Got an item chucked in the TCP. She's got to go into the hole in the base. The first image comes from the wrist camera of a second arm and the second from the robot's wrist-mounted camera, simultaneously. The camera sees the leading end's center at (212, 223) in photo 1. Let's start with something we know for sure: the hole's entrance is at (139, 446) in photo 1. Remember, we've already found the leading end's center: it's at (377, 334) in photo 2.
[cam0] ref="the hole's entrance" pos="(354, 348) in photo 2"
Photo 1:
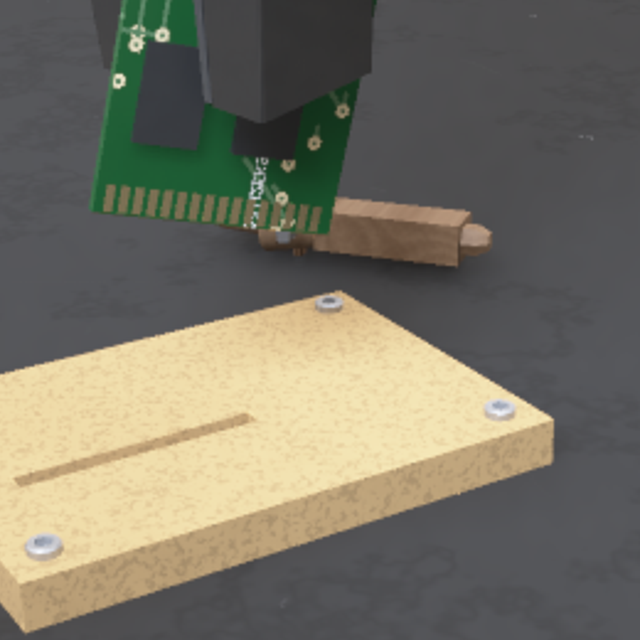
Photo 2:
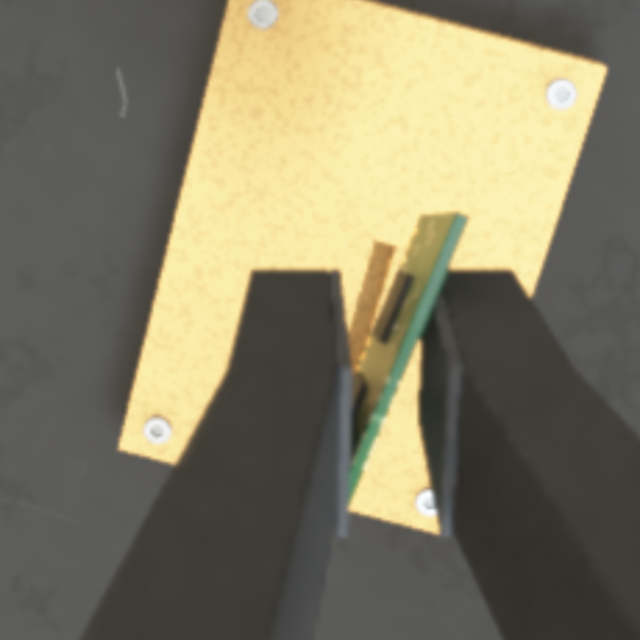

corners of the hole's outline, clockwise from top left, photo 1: (12, 475), (247, 410), (259, 419), (22, 485)
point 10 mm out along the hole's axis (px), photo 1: (135, 381)
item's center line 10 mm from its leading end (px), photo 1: (225, 150)
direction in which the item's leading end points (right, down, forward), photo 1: [-0.20, 0.93, 0.30]
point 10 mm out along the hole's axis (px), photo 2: (354, 369)
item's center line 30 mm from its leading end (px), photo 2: (397, 356)
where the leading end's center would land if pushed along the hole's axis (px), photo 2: (374, 272)
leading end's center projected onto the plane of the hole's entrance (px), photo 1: (220, 422)
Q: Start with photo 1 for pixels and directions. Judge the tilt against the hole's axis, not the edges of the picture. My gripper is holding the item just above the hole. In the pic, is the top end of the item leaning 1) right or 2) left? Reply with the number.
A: 1
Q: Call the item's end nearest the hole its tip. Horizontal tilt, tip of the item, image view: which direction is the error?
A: Left
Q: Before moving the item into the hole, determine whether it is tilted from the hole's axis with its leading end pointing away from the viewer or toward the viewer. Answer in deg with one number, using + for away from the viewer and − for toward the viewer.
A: -7
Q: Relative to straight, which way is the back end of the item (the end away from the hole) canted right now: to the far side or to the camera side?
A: Far side
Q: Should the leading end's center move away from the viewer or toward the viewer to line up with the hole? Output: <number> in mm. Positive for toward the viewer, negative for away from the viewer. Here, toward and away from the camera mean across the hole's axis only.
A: +6.0
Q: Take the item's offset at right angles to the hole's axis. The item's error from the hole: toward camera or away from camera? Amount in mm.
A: Away from camera, 6.0 mm.
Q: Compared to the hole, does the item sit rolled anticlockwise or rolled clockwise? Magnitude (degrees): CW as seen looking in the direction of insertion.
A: clockwise, 7 degrees
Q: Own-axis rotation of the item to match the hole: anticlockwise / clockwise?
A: anticlockwise
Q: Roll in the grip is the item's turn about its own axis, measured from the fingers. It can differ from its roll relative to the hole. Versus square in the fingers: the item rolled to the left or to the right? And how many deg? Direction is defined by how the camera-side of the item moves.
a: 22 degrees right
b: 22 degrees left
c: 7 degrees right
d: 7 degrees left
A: b
